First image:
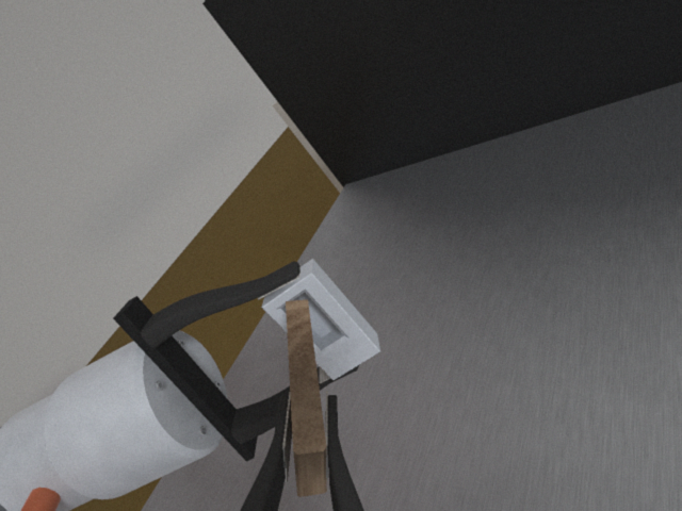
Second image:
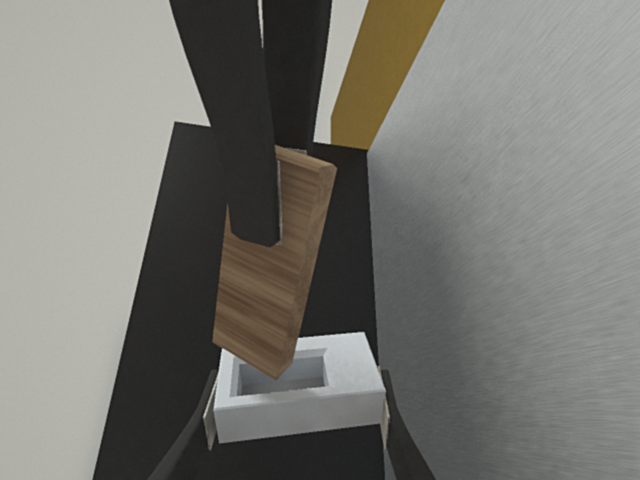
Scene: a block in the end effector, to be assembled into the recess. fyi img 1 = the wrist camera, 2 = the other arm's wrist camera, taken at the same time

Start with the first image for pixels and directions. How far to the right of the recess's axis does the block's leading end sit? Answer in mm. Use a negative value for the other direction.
-7
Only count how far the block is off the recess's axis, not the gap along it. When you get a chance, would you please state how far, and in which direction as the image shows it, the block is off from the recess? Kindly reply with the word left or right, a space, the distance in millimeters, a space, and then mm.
left 7 mm
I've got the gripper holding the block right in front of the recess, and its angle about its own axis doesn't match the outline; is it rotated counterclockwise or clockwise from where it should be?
It's rotated 37° clockwise from where it should be.
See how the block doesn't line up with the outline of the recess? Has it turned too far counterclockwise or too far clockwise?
clockwise
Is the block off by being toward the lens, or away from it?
Toward the lens, 7 mm.
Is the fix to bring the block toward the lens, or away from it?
Away from the lens, 7 mm.
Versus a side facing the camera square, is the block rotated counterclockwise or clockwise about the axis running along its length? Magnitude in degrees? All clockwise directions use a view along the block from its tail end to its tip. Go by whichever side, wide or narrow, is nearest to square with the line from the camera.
1 degree clockwise
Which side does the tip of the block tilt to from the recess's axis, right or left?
Left
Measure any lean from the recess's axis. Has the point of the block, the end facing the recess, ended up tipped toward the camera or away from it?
Toward the camera
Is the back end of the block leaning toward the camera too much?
No
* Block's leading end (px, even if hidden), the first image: (298, 321)
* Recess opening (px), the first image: (313, 324)
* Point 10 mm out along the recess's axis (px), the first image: (312, 337)
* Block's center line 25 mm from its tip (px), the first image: (301, 364)
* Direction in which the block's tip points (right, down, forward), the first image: [-0.15, -0.54, 0.82]
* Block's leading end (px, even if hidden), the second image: (251, 354)
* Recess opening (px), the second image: (282, 370)
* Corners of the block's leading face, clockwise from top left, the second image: (216, 344), (231, 332), (288, 365), (274, 379)
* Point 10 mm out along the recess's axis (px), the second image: (281, 348)
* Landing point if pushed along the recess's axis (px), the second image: (253, 374)
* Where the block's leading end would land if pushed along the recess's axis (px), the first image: (299, 311)
